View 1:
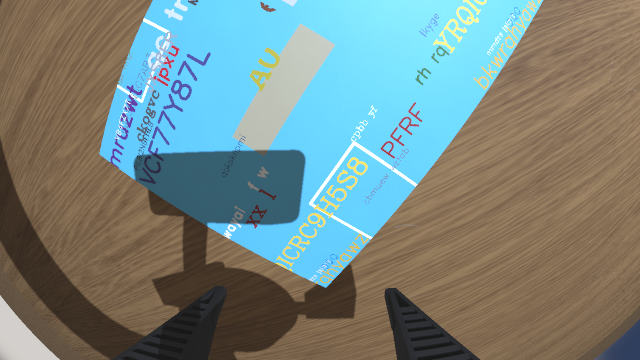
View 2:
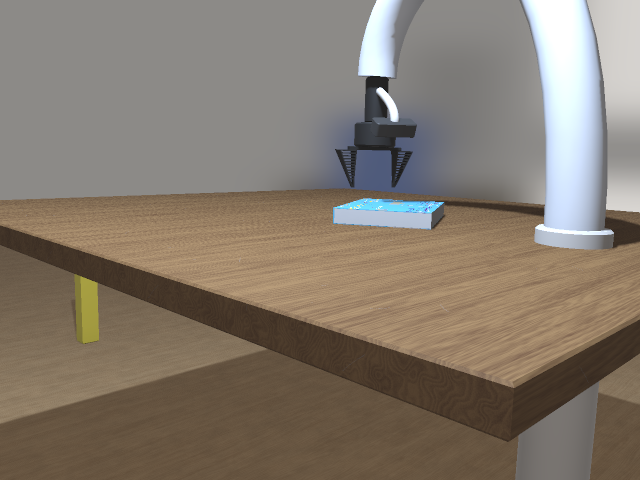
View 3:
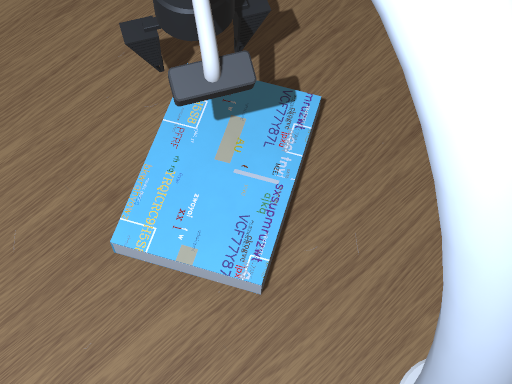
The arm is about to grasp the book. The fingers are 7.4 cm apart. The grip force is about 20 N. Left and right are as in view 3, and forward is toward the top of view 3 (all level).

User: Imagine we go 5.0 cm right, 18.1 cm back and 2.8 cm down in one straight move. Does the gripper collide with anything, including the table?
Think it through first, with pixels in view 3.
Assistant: Path of the gripper's tip: [199, 60] to [249, 235]
Height above the table: 4.5 cm to 1.6 cm
After 14.2 cm, a finger hits the book at [197, 201].
Answer: Yes
